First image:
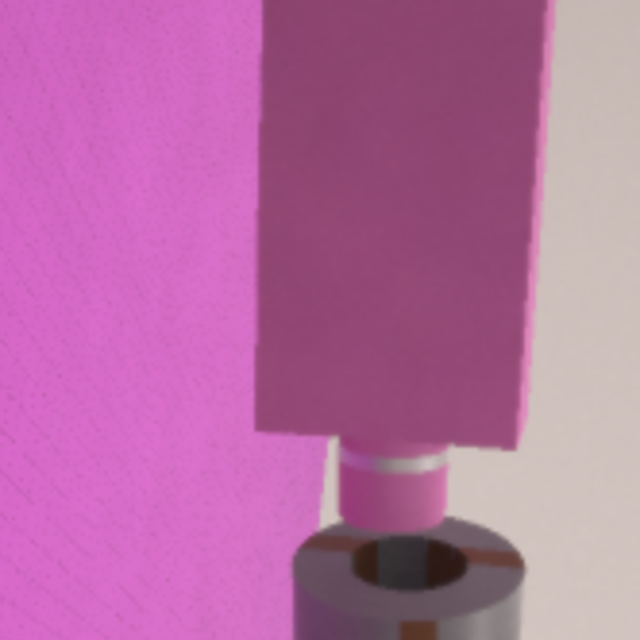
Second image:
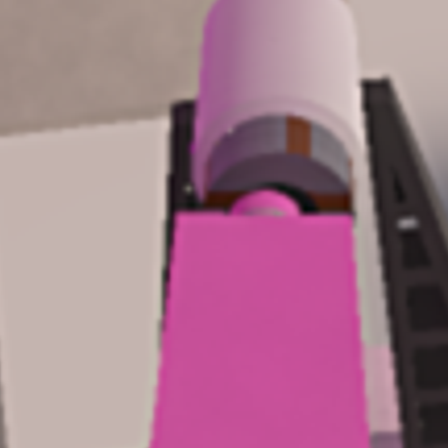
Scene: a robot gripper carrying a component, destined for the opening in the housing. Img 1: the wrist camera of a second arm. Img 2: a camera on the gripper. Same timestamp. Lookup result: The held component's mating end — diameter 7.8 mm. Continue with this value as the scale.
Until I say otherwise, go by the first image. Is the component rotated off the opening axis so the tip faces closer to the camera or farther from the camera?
Closer
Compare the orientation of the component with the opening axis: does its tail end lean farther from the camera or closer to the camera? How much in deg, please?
8° farther
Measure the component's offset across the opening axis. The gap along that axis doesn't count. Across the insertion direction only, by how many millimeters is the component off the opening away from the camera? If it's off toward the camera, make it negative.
+2 mm
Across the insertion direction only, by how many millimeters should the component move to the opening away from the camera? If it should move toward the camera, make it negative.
-2 mm
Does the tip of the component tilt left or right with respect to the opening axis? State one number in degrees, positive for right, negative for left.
-1
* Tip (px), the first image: (391, 515)
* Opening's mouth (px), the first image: (408, 562)
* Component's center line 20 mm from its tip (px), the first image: (402, 237)
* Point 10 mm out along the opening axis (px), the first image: (412, 433)
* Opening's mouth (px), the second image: (279, 215)
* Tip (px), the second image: (264, 221)
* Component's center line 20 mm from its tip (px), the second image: (262, 319)
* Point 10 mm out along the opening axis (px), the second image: (279, 270)
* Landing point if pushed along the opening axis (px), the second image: (265, 205)
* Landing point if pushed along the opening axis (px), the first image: (390, 552)
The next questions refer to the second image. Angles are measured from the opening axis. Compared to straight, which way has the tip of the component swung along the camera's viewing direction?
Away from the camera
